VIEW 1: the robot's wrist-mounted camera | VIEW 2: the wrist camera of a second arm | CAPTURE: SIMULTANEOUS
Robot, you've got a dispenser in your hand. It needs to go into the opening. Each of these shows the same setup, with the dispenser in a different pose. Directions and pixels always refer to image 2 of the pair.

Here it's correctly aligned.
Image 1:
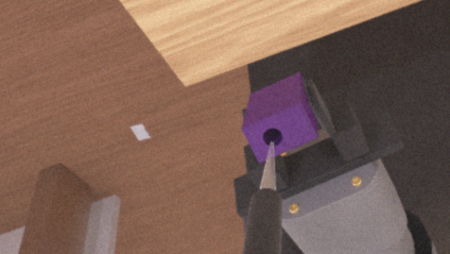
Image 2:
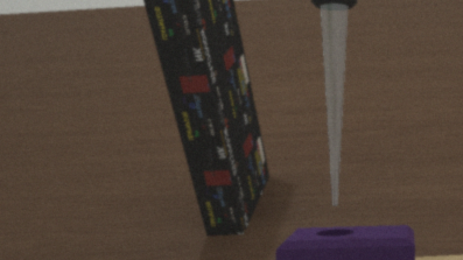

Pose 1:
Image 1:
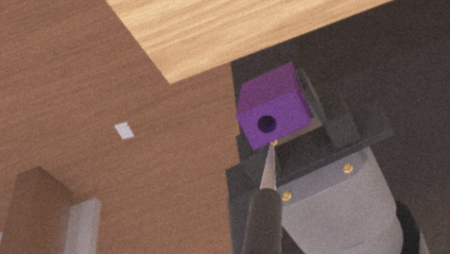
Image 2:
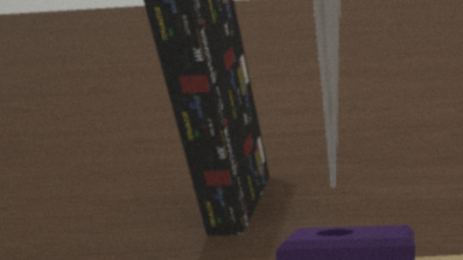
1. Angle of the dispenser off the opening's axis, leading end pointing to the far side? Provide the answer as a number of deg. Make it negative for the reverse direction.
-1

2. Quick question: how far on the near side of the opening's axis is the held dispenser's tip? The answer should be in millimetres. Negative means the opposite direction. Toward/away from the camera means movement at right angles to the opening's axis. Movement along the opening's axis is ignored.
4.6
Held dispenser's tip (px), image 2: (333, 187)

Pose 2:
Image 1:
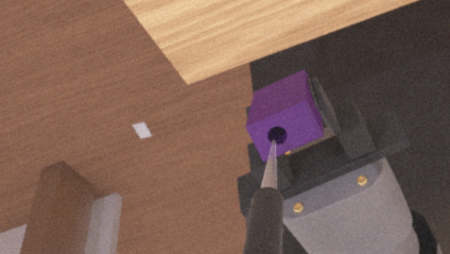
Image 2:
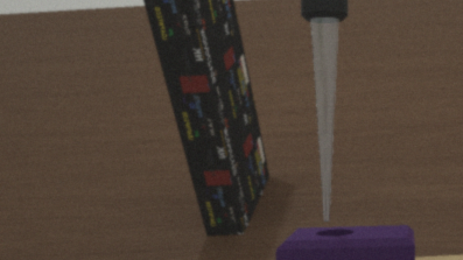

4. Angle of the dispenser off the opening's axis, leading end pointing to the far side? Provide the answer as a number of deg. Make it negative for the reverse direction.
0

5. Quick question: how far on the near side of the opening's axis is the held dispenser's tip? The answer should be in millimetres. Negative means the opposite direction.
0.5
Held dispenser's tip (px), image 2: (326, 220)

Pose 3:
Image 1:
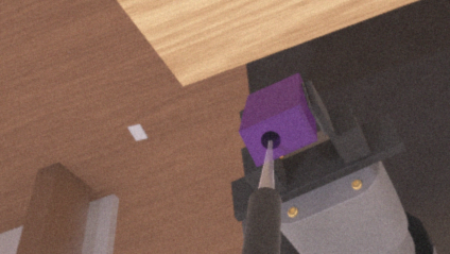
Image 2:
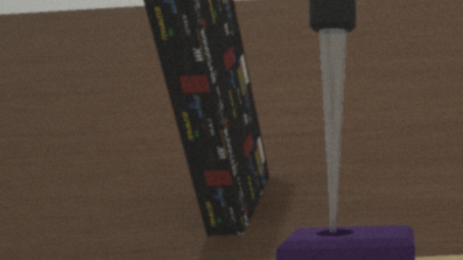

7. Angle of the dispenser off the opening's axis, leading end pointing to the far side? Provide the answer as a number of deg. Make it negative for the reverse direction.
0

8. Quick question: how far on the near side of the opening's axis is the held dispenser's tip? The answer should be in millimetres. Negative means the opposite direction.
0.4
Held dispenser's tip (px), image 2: (333, 232)

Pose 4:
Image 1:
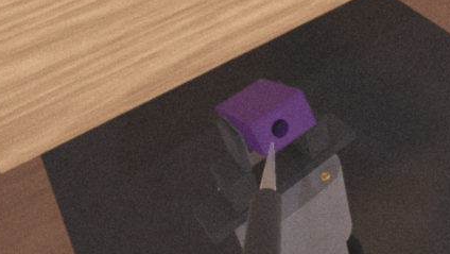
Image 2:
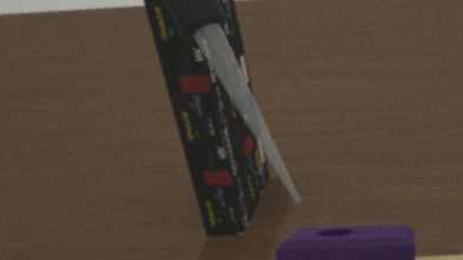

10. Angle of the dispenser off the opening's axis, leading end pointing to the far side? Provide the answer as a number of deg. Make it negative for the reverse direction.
-8
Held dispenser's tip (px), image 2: (298, 202)
